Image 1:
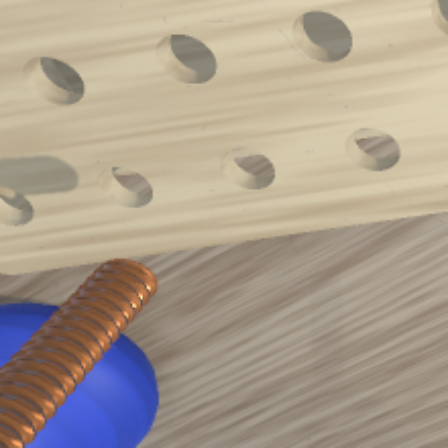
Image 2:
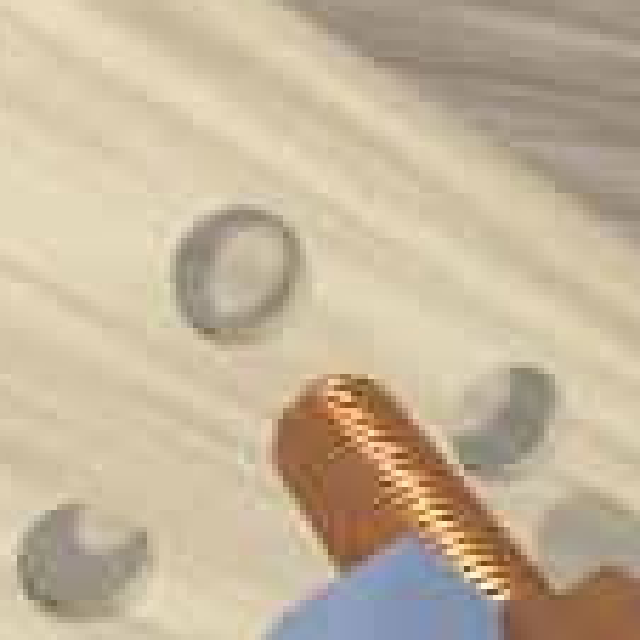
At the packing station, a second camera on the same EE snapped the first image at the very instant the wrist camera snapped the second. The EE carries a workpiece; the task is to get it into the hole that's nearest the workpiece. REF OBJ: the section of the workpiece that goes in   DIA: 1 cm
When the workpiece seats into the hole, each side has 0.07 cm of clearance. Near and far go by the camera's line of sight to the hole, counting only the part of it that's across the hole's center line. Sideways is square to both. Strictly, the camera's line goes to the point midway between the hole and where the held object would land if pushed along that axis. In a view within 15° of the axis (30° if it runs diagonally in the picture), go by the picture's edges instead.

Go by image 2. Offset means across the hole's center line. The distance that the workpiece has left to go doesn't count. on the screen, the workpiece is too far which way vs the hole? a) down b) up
a
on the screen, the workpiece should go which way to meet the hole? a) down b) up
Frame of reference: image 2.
b
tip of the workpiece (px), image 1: (129, 277)
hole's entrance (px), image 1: (247, 169)
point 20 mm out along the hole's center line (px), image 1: (182, 245)
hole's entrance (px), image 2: (242, 278)
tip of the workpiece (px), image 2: (339, 441)
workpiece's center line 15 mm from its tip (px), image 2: (402, 526)
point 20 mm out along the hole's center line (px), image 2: (301, 357)
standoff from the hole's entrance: 28.4 mm
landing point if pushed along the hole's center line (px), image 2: (249, 316)
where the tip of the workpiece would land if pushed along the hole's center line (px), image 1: (233, 161)
